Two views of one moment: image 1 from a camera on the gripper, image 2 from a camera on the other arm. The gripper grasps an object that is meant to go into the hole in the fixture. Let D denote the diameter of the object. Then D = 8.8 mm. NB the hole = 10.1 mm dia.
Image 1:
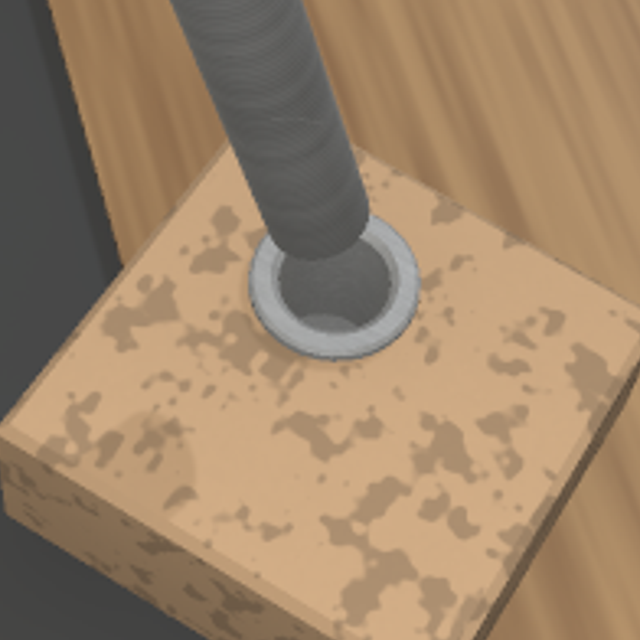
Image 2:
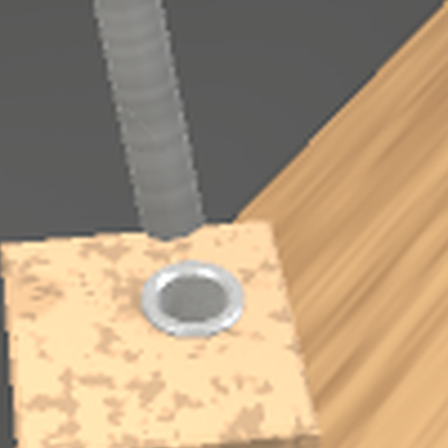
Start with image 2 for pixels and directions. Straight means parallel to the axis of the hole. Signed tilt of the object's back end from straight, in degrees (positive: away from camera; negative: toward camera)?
+11.3°

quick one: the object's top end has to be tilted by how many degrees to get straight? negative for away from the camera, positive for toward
+11.3°

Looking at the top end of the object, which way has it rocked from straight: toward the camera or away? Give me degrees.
Away from the camera, 11.3°

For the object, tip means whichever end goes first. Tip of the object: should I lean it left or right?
Left.

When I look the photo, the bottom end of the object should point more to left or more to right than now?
left

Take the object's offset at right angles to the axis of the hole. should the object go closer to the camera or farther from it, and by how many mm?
closer to the camera, 1.0 mm

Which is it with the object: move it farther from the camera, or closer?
Move it closer to the camera, 1.0 mm.

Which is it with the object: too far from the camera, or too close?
Too far from the camera, 1.0 mm.

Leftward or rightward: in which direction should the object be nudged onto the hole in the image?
Rightward

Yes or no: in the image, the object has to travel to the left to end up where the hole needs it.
No

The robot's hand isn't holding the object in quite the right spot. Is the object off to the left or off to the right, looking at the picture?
It's off to the left.
